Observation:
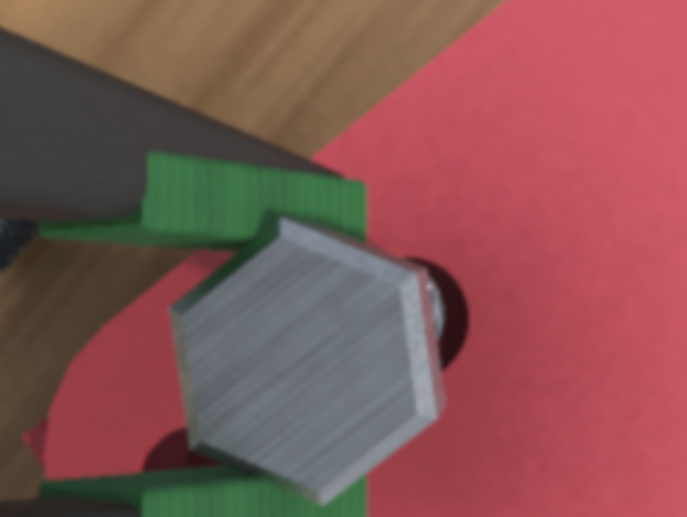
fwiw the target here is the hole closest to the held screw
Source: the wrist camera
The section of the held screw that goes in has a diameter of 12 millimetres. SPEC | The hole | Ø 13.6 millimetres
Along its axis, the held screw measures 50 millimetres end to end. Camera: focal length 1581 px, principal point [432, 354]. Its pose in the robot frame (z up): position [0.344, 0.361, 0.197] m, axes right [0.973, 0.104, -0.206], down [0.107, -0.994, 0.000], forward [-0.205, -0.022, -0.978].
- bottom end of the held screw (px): [388, 312]
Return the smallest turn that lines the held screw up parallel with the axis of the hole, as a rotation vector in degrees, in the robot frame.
[-5, -7, 0]
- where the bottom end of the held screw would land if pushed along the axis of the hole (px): [397, 313]
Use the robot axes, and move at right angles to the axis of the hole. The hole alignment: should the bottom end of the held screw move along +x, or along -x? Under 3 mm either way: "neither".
neither
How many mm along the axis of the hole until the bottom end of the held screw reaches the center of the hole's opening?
Hard to tell from nearly end-on: roughly 0 to 12 mm. A look from the side would help.
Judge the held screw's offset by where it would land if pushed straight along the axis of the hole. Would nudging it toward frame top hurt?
Yes
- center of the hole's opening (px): [407, 319]
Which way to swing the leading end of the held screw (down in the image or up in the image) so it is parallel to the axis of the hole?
down
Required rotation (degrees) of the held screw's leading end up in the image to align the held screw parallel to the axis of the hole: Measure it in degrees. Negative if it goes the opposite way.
-6
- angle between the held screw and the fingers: 30°
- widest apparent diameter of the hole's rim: 126 px
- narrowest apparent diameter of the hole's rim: 122 px
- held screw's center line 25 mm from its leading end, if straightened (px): [322, 305]
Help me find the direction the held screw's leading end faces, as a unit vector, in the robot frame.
[-0.12, 0.09, -0.99]
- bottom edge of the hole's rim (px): [407, 382]
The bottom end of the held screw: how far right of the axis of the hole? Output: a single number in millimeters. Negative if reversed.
-1.1
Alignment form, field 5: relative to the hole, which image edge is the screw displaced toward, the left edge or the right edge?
Left edge
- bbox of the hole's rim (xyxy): [346, 256, 469, 382]
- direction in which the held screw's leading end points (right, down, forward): [0.10, -0.10, 0.99]
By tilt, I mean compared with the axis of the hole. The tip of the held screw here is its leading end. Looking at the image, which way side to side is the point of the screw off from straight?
Left
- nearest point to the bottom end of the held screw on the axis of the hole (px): [398, 318]
